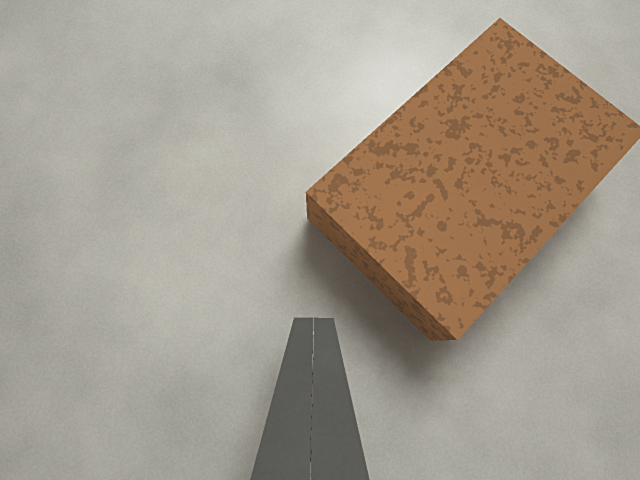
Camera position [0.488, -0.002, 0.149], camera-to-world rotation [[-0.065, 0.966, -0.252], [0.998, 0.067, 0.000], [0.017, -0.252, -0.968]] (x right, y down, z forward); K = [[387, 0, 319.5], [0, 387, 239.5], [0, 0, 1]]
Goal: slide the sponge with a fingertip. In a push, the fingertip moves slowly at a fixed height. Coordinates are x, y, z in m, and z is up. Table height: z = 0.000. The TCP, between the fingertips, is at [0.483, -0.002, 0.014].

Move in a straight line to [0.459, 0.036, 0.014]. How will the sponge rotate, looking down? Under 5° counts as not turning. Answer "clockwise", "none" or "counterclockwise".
counterclockwise
